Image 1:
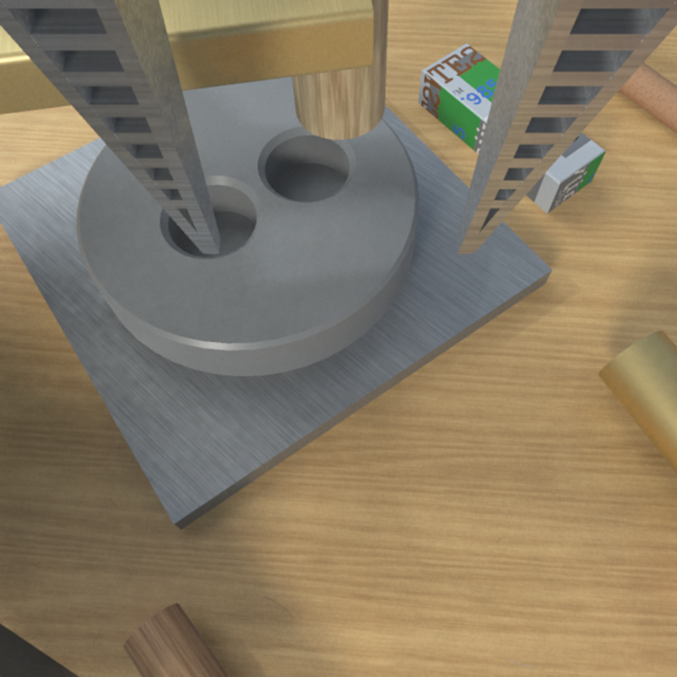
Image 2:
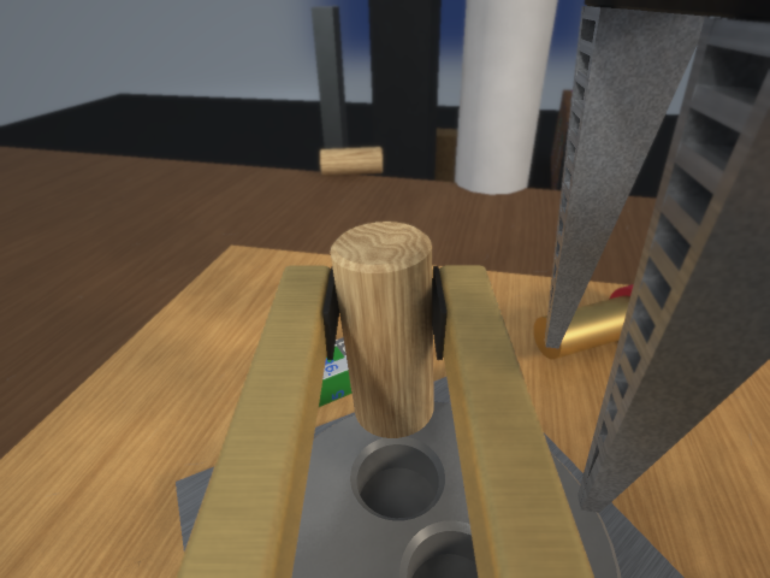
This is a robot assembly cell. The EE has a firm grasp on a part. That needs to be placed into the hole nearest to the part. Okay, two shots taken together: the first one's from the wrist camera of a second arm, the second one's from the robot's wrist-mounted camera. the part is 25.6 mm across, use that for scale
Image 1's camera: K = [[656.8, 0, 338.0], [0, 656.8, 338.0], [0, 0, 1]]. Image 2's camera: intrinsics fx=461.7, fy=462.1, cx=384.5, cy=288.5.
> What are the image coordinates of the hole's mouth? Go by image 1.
(306, 163)
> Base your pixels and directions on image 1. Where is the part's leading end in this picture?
(340, 111)
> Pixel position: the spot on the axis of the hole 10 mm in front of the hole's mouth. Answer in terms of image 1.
(304, 140)
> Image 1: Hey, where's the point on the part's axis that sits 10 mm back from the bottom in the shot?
(339, 82)
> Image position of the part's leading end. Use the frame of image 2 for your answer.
(394, 408)
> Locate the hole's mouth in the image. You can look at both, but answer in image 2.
(397, 474)
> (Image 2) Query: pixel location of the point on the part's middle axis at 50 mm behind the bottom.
(383, 278)
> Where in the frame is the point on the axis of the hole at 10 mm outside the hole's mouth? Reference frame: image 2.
(397, 455)
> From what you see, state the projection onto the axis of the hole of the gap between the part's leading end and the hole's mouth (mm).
19 mm
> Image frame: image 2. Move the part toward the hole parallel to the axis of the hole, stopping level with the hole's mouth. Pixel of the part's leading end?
(394, 446)
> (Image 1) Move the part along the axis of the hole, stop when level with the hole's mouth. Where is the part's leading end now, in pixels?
(341, 156)
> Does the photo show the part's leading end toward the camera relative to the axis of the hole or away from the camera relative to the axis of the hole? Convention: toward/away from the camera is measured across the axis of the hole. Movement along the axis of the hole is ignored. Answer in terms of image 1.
Away
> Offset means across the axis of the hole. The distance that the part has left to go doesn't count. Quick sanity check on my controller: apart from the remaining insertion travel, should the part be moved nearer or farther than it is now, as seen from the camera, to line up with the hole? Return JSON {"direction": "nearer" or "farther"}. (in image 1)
{"direction": "nearer"}
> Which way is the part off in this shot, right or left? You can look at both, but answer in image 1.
It's off to the right.
